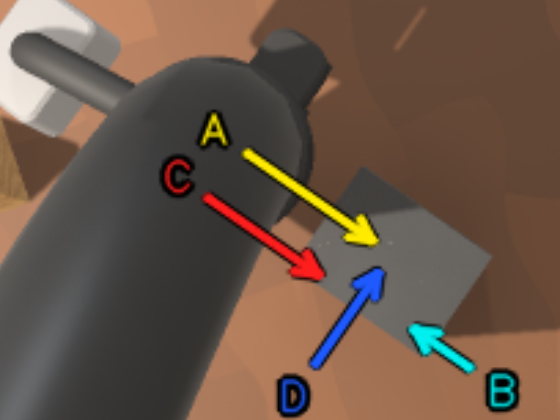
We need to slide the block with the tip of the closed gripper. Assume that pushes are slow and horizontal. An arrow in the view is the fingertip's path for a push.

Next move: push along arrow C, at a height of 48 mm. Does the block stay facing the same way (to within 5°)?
No
